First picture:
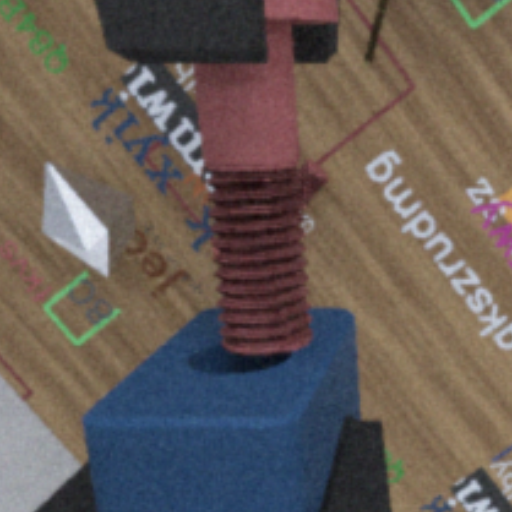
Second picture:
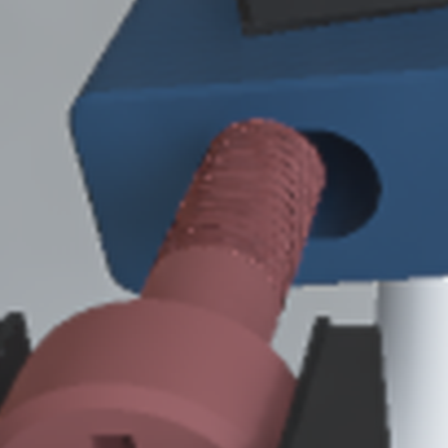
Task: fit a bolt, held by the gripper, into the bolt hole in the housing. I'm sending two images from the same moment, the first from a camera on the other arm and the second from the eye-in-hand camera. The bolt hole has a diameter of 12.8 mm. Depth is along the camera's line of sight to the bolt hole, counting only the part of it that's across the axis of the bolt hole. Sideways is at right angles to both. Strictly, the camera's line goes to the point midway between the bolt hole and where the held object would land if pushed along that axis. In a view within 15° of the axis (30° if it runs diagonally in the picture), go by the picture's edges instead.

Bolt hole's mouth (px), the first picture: (239, 356)
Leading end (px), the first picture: (267, 343)
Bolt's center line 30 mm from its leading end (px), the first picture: (247, 107)
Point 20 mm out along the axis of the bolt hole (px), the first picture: (224, 199)
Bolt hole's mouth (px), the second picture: (317, 185)
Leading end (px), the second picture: (264, 169)
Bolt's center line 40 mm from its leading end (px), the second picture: (166, 421)
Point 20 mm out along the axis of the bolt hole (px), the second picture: (284, 297)
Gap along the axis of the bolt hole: 0.2 mm
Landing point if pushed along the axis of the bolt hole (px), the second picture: (265, 168)
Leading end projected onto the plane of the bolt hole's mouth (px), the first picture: (267, 344)

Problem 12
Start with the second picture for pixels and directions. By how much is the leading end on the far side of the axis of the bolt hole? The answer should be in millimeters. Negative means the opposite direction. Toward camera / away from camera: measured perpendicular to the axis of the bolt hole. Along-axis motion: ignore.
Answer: -0.1

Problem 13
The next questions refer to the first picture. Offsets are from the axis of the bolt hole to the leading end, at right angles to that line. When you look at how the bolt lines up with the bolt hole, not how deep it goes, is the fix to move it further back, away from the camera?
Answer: No

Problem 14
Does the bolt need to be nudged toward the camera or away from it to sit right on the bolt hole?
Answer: Toward it
